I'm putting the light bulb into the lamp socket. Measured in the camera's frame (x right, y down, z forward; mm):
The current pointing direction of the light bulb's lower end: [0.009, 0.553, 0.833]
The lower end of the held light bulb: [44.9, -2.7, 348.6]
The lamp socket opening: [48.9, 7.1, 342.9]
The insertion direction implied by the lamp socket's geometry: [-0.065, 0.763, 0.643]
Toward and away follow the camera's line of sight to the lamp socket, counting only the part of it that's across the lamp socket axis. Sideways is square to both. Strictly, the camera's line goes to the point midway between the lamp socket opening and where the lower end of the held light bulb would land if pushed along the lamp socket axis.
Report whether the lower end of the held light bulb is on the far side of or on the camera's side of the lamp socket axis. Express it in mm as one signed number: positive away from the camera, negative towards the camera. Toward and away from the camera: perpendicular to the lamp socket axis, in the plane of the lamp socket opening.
9.4
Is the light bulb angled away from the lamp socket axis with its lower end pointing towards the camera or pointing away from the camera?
away
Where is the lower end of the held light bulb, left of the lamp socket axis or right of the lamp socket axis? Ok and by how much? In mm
left, 6.6 mm
